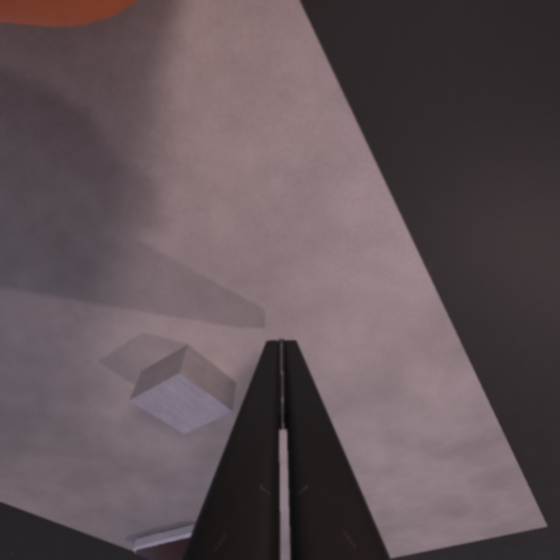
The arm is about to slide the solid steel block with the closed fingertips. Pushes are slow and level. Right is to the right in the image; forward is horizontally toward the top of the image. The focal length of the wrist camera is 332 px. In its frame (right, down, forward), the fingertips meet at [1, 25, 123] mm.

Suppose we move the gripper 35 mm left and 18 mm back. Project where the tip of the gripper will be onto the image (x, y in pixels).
[193, 378]

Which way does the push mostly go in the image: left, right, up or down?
left

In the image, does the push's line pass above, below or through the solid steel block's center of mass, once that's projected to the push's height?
Above it

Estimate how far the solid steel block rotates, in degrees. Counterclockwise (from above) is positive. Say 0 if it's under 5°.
17

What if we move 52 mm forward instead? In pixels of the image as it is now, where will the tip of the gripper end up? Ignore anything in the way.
[282, 218]

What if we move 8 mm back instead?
[281, 361]
